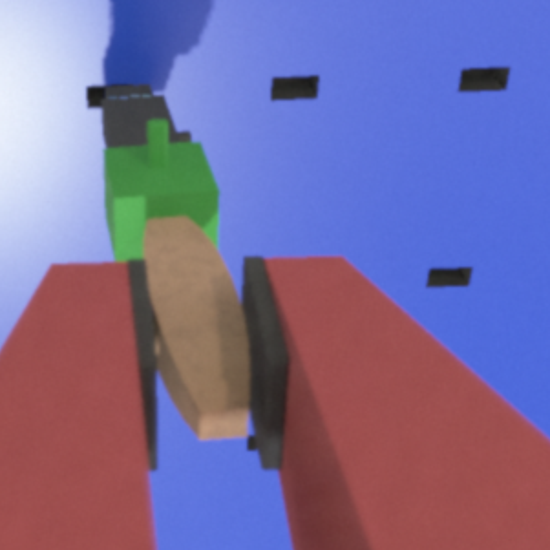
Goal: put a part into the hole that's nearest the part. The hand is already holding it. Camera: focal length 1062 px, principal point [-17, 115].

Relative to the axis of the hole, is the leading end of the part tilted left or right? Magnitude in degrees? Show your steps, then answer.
Leading end at [127, 96]
50 mm back along its center line: [191, 313]
If it were straight, that would be at [165, 315]
The difference has a component of 25.4 px right
At about 9.45 px/mm, that's 25.4 / 9.45 = 2.7 mm
Its back end leans asin(2.7 / 50) = 3° that way, so its leading end points left
Final answer: 3 deg left
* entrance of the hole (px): [109, 96]
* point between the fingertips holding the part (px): [192, 309]
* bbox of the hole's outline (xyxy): [85, 83, 133, 109]
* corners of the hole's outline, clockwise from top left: [85, 85], [133, 83], [133, 107], [86, 109]
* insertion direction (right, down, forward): [0.04, -0.48, 0.87]
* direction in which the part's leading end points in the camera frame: [-0.02, -0.48, 0.88]
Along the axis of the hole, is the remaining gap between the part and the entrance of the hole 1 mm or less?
yes
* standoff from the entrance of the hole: 0.3 mm
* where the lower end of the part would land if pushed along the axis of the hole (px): [127, 95]
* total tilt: 3 deg
